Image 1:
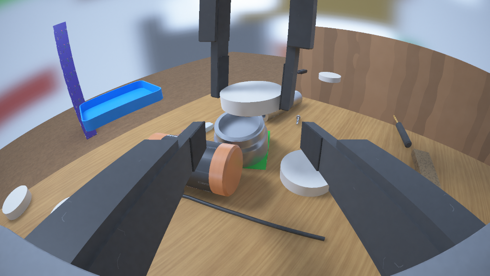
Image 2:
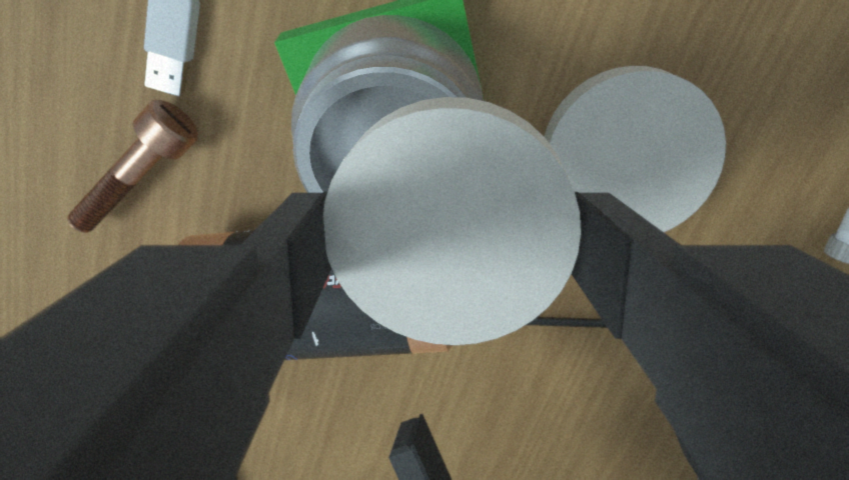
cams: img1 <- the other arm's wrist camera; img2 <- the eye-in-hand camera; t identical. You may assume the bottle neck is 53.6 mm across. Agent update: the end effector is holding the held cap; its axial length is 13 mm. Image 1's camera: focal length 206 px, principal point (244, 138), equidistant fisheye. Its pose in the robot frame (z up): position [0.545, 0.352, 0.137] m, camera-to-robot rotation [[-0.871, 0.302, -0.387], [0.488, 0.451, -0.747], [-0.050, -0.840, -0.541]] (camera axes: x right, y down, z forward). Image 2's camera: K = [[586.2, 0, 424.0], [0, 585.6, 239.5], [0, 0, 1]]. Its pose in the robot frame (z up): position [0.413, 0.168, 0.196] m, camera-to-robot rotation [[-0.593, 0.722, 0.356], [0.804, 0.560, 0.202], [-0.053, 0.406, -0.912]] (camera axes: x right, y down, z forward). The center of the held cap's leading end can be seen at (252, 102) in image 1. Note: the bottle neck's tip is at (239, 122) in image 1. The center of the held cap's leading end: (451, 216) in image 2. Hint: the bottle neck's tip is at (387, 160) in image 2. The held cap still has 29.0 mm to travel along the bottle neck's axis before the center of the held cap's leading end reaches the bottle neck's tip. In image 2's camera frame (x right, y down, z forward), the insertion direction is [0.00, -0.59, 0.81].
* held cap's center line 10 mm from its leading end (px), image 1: (251, 92)
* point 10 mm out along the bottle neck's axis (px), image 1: (238, 115)
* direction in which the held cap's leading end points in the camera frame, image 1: [0.08, 0.84, 0.53]
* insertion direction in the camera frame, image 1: [0.09, 0.71, 0.70]
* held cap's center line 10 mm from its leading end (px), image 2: (449, 232)
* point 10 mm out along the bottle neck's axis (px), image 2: (385, 177)
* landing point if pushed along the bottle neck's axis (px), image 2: (447, 160)
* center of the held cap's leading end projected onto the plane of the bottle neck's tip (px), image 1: (254, 126)

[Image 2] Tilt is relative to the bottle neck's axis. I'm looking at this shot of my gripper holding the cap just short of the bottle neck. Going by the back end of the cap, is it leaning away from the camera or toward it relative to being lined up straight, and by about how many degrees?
Toward the camera, 12°

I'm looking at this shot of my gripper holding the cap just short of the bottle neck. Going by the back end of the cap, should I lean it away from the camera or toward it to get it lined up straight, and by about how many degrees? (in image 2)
Away from the camera, 12°

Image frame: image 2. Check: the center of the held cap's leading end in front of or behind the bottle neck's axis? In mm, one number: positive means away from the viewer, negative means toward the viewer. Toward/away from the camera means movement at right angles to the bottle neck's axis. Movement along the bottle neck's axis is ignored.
-0.5
